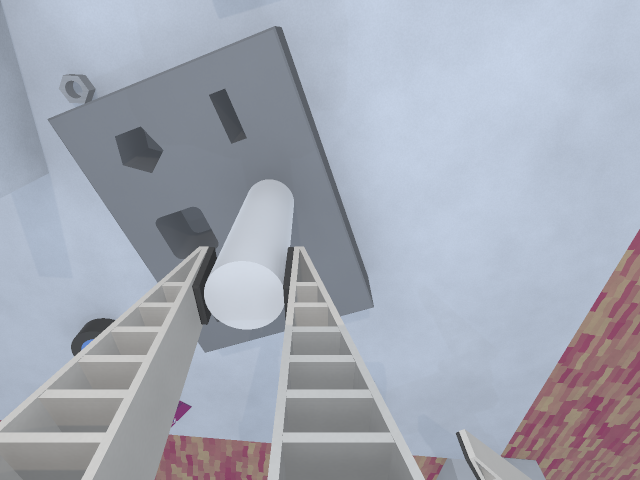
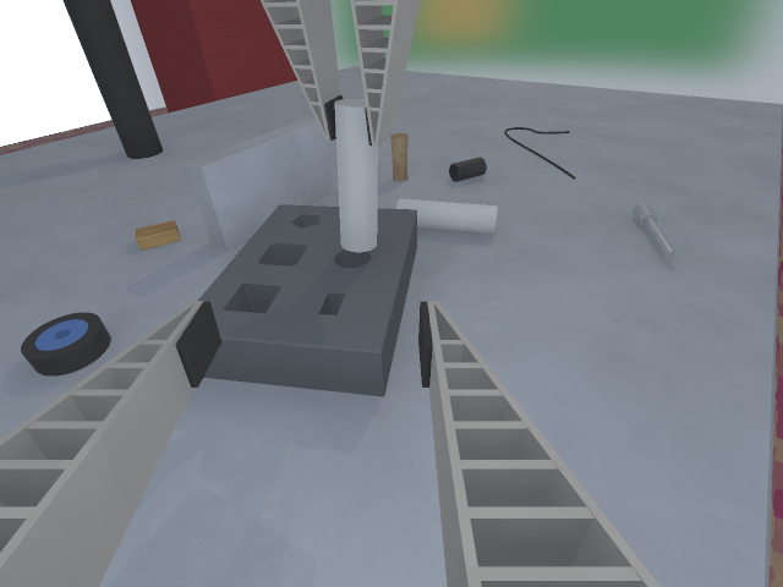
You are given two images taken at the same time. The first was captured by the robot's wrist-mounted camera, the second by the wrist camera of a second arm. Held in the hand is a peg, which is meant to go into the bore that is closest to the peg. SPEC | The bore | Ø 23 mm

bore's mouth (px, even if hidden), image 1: (268, 207)
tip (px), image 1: (270, 202)
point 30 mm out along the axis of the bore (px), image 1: (260, 235)
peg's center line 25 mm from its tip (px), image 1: (265, 221)
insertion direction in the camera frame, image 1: [0.00, -0.48, 0.88]
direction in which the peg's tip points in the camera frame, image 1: [-0.03, -0.41, 0.91]
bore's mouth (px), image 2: (352, 258)
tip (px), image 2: (359, 243)
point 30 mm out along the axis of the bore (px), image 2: (347, 215)
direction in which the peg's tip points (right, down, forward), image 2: [-0.03, 0.83, 0.56]
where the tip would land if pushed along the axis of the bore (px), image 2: (360, 254)
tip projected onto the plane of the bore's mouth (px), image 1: (272, 196)
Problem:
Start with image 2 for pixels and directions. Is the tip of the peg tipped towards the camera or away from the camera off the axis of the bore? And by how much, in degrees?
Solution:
2 degrees towards
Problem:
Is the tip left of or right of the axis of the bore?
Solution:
right
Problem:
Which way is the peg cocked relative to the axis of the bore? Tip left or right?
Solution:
left
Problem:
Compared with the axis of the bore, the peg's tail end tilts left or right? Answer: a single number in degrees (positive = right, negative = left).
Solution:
4
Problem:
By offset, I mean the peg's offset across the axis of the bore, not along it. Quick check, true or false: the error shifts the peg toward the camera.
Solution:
False
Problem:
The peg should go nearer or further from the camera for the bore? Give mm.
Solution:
Nearer, 3.7 mm.
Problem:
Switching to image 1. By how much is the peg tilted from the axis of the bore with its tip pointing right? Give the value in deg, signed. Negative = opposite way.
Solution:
0
